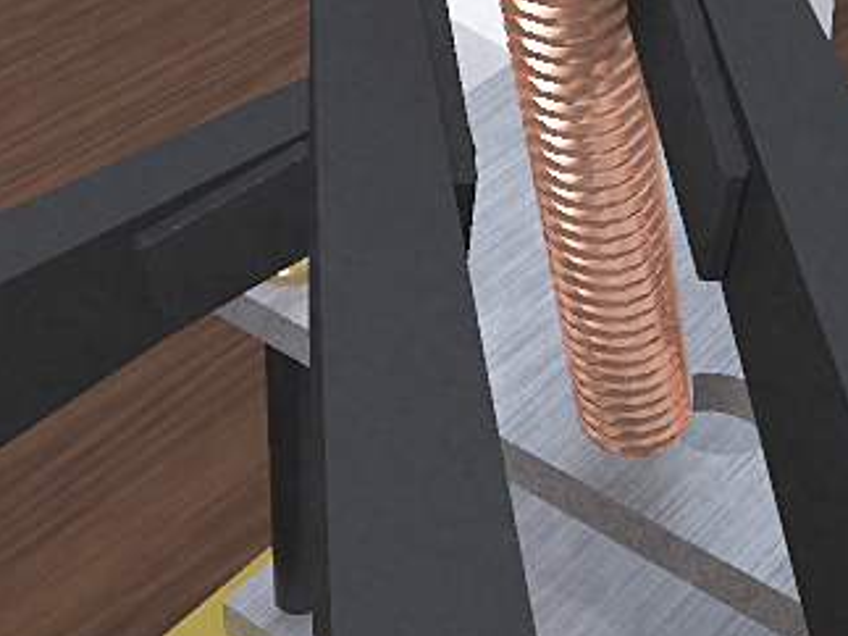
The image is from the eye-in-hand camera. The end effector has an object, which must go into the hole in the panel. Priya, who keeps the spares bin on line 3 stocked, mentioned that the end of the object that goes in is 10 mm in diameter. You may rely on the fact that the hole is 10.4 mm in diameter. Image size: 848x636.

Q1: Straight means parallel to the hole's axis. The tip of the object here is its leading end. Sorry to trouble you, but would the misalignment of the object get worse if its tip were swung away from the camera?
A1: Yes
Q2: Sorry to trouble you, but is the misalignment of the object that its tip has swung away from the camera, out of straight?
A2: Yes
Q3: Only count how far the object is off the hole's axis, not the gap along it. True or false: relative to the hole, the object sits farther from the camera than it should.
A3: False
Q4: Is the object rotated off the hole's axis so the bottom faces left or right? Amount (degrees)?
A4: right, 7°
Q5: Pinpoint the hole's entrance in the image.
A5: (717, 412)
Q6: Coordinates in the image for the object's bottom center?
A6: (635, 410)
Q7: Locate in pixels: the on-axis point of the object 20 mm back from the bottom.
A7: (612, 263)
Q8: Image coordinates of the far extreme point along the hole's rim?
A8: (718, 373)
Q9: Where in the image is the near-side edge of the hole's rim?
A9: (715, 454)
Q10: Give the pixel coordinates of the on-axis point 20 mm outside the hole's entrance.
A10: (731, 222)
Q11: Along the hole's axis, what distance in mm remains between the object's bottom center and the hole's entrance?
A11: 2.8 mm
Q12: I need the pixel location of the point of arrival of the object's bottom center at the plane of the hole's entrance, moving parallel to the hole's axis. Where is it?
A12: (634, 436)
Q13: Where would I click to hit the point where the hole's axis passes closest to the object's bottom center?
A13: (719, 387)
